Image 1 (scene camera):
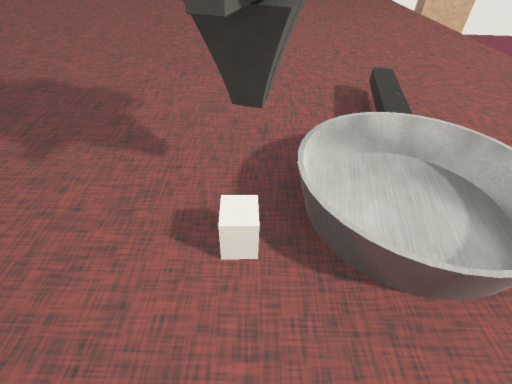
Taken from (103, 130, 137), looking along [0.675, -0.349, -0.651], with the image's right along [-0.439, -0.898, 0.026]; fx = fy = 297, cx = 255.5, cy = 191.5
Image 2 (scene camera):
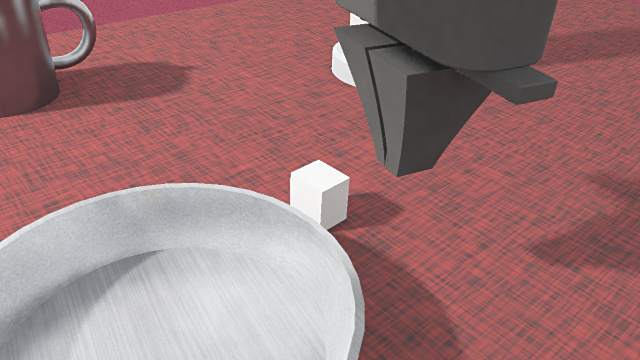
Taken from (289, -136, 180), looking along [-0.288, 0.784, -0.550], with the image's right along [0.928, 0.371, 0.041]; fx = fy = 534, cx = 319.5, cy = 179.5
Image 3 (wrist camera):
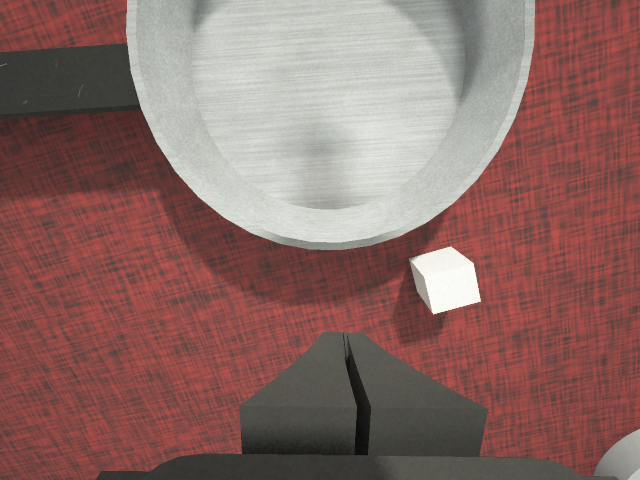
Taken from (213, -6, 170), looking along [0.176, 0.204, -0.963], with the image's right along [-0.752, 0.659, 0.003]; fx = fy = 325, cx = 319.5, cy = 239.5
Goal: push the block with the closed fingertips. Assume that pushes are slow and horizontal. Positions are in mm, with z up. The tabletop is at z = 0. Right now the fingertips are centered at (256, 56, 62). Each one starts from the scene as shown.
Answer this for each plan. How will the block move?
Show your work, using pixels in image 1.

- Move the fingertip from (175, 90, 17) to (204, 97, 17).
Center of mass: (239, 227)
Path: (257, 272) to (221, 235)
Looking along the push, its line passes 13 mm left of the center of mass.
Pushing on the left turns it clockwise.
Answer: It slides, and turns clockwise by about 20° (seen from above).

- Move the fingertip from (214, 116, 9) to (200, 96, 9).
Center of mass: (239, 227)
Path: (182, 241) to (226, 249)
Looking along the push, its line passes 13 mm right of the center of mass.
Pushing on the right turns it counterclockwise.
Answer: It slides, and turns counterclockwise by about 25° (seen from above).
